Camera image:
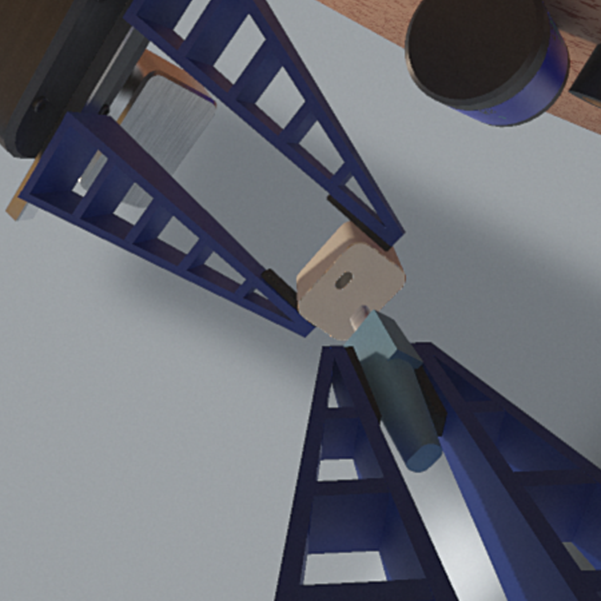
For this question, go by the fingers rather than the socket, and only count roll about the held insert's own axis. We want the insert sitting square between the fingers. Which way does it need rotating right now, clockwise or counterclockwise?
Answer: It needs rotating counterclockwise, by 31°.
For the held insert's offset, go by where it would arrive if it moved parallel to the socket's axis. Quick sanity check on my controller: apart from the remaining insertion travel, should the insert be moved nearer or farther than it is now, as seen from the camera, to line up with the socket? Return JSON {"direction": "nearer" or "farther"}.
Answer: {"direction": "farther"}
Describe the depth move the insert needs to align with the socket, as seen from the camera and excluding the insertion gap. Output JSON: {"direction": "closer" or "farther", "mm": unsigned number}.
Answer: {"direction": "farther", "mm": 2.8}
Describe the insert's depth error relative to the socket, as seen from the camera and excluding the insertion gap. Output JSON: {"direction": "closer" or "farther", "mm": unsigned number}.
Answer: {"direction": "closer", "mm": 2.8}
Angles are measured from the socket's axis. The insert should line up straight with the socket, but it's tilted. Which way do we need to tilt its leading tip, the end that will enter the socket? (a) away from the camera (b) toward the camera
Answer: a
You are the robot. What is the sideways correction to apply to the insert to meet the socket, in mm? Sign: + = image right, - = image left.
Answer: -1.7 mm
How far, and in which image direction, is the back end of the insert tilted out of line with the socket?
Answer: 6° to the right
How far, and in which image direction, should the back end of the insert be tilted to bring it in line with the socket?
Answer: 6° to the left
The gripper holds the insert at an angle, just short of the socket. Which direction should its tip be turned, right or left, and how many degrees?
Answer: Right, 6 degrees
